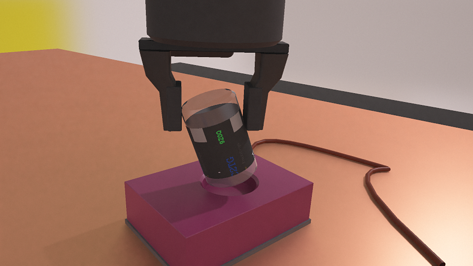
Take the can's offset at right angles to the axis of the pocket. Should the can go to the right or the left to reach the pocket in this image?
The left

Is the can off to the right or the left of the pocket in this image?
The right

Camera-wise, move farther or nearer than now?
Farther

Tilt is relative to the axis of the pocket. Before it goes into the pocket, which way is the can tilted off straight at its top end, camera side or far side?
Camera side

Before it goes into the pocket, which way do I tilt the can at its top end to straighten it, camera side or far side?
Far side

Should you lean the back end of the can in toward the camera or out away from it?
away

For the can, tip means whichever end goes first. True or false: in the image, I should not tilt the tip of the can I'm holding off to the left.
False
